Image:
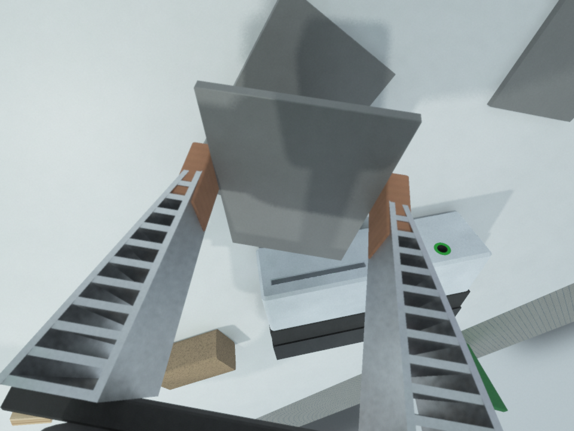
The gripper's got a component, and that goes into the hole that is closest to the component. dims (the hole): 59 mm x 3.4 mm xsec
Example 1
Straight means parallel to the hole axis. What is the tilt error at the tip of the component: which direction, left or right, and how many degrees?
Left, 7°

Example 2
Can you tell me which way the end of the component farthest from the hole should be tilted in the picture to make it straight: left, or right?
Left

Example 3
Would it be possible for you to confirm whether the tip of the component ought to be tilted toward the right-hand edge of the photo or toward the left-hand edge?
It ought to be tilted toward the right-hand edge.

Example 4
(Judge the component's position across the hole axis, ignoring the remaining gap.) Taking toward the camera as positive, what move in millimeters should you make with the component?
-3.4 mm

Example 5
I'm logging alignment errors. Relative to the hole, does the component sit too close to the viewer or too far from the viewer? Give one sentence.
It sits too close to the viewer.

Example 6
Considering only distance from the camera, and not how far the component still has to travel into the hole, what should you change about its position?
Move it farther from the camera

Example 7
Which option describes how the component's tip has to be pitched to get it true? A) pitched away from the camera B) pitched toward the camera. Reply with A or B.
B

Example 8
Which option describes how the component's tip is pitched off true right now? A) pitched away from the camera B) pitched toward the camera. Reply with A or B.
A

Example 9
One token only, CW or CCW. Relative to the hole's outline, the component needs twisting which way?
CCW

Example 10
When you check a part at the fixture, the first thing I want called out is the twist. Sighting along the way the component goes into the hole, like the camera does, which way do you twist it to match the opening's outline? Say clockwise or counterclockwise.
counterclockwise

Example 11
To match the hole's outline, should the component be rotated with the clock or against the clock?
against

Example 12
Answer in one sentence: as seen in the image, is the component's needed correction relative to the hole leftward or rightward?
Its needed correction is rightward.

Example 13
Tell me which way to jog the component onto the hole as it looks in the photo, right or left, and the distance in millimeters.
Right, 17.1 millimeters

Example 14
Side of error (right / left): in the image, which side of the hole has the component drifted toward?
Left
